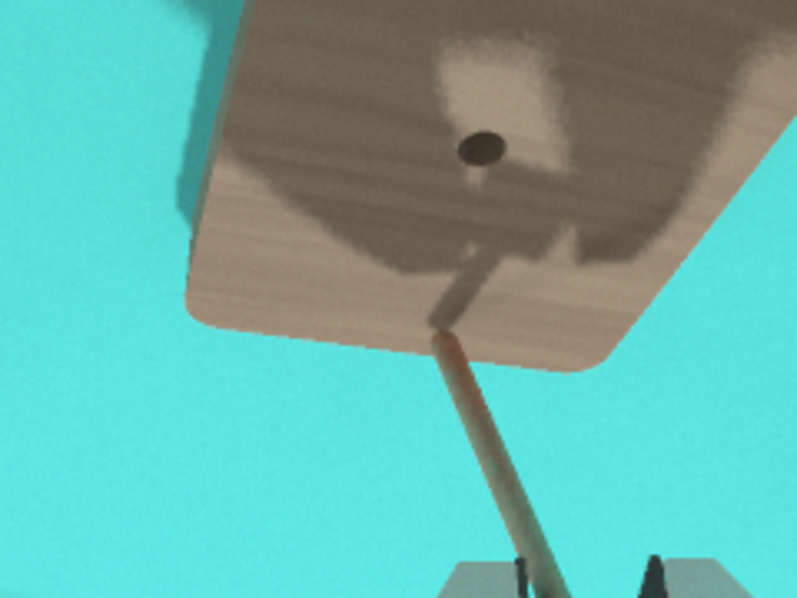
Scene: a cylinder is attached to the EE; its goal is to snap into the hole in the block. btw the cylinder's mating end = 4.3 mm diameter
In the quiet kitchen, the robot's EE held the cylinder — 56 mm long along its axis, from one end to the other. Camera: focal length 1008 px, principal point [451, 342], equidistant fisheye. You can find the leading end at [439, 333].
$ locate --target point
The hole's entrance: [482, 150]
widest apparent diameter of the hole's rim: 47 px
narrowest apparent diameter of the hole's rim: 34 px
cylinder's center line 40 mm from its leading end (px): [545, 578]
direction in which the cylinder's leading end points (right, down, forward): [-0.34, -0.78, 0.53]
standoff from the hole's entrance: 1.2 mm
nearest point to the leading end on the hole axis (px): [483, 157]

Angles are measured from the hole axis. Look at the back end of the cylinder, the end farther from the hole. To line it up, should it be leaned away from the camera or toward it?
Toward it

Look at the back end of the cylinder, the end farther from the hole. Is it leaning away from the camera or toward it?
Away

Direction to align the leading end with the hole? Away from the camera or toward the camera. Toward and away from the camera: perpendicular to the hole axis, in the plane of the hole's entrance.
toward

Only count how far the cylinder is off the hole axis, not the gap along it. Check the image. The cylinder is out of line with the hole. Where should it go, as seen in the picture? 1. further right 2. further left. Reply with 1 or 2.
1

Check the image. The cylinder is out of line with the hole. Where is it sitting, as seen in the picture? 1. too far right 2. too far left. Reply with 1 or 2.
2
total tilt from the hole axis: 15 degrees
